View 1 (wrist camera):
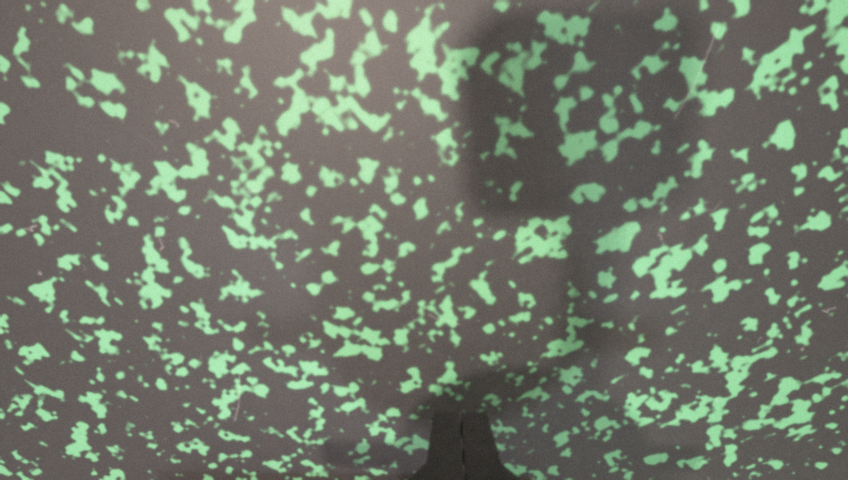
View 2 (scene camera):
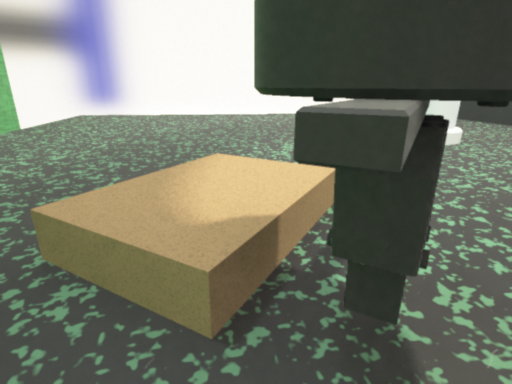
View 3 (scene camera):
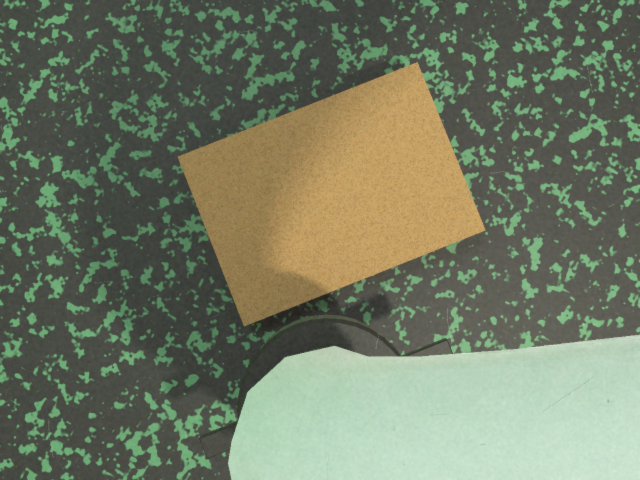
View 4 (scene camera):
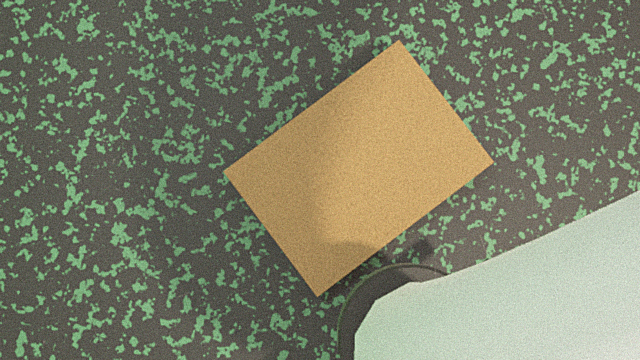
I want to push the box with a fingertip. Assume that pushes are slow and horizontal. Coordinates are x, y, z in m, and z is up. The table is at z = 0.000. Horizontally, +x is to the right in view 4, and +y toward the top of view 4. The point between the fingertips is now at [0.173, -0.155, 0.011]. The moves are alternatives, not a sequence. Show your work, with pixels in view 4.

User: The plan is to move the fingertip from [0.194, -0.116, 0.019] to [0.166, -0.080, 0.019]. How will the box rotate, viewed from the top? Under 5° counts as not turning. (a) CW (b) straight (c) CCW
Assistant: Center of mass: [357, 168]
Path: [429, 260] to [386, 204]
The line of the push goes through the center of mass.
That leaves almost no lever to turn it.
Answer: b

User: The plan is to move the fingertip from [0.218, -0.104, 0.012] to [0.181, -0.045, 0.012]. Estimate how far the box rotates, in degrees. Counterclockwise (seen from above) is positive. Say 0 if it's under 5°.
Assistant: Center of mass: [357, 168]
Path: [464, 242] to [407, 152]
Looking along the push, its line passes 0.033 m right of the center of mass.
Pushing on the right turns it counterclockwise.
Answer: 21

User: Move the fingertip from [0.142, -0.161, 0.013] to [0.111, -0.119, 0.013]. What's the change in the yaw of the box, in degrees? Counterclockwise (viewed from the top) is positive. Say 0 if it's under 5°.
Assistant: Center of mass: [357, 168]
Path: [349, 330] to [300, 265]
Looking along the push, its line passes 0.068 m left of the center of mass.
Pushing on the left turns it clockwise.
Answer: -15
